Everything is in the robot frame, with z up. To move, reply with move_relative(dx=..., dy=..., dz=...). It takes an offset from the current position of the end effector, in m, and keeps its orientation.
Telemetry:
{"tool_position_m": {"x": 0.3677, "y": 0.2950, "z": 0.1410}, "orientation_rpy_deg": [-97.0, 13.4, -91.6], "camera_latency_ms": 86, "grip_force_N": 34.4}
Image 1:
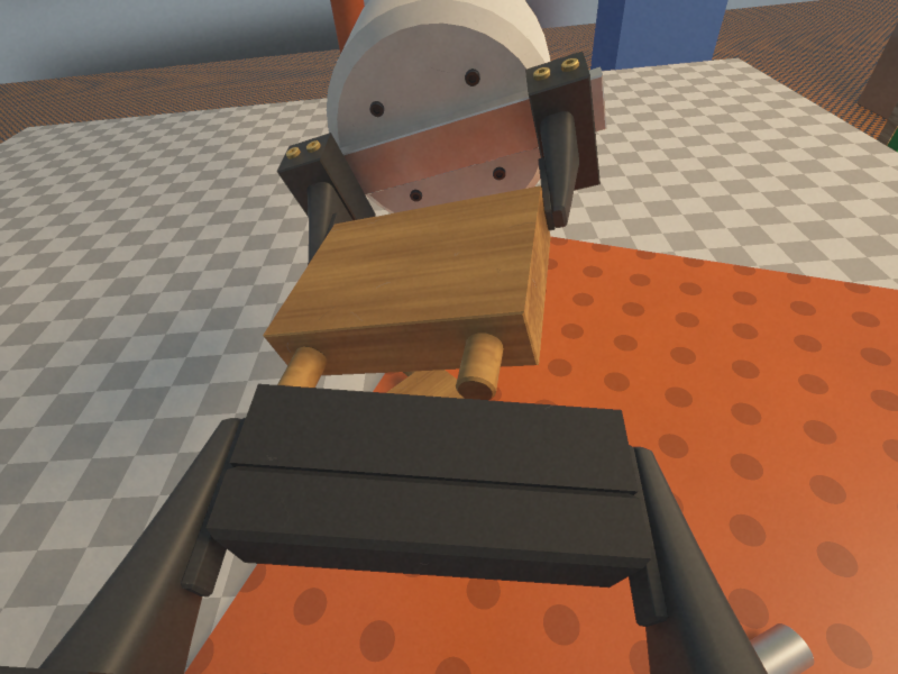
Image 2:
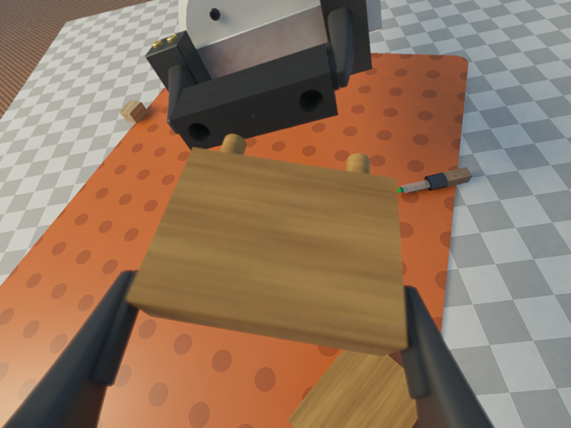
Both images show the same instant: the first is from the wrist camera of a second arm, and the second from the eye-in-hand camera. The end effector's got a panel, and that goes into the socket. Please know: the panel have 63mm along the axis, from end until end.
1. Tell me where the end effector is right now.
{"x": 0.3677, "y": 0.2950, "z": 0.1410}

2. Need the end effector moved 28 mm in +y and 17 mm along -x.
move_relative(dx=-0.0170, dy=0.0280, dz=0.0000)

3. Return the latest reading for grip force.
34.4 N
